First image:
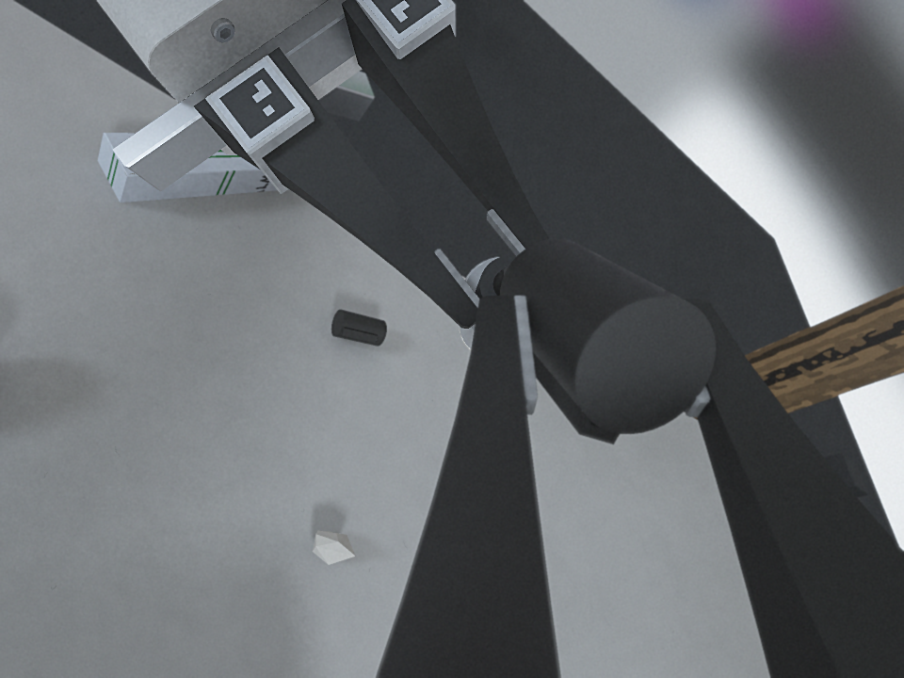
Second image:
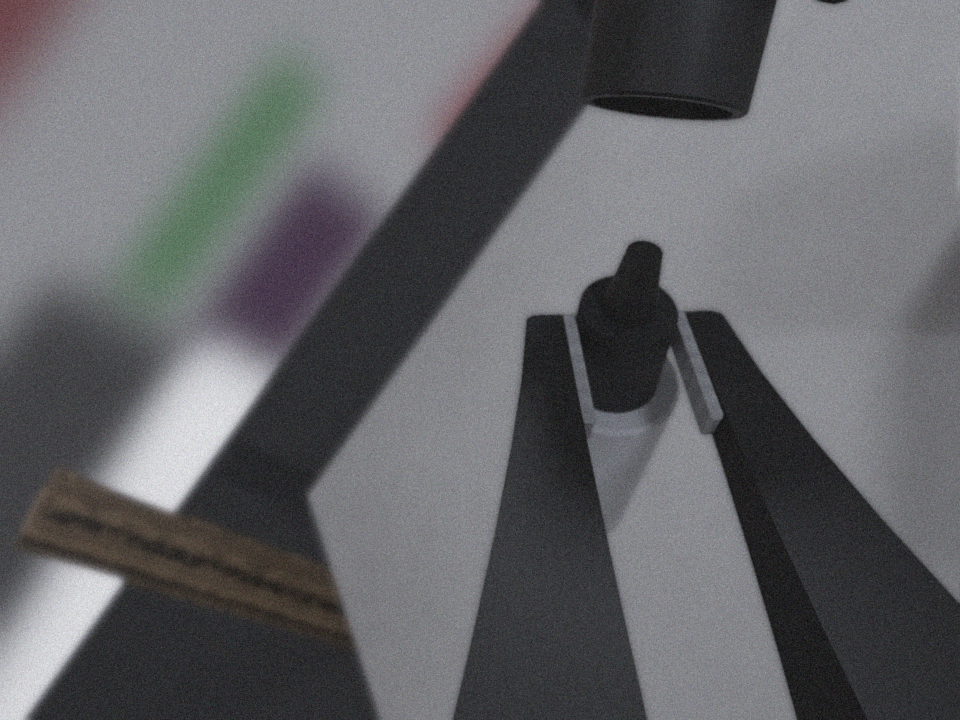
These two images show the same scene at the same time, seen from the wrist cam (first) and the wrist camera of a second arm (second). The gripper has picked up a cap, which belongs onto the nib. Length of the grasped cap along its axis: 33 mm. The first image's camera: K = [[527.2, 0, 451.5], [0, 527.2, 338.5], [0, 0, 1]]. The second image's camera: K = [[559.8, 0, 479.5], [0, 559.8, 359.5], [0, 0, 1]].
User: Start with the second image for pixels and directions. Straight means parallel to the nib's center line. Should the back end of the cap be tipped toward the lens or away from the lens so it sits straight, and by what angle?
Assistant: Toward the lens, 33°
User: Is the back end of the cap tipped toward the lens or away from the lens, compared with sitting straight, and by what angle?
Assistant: Away from the lens, 33°
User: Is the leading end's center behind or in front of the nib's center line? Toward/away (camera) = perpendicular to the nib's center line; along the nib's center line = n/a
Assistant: Behind
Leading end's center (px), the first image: (549, 290)
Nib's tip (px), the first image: (514, 273)
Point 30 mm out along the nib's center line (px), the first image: (535, 222)
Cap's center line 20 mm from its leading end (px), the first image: (600, 331)
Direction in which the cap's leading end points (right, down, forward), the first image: [-0.20, -0.38, 0.90]
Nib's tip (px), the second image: (644, 251)
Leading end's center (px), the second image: (660, 108)
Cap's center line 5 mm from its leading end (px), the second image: (670, 60)
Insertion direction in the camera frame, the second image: [0.00, 0.63, 0.77]
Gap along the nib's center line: 14.0 mm
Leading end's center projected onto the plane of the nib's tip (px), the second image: (634, 211)
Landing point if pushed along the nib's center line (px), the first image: (538, 305)
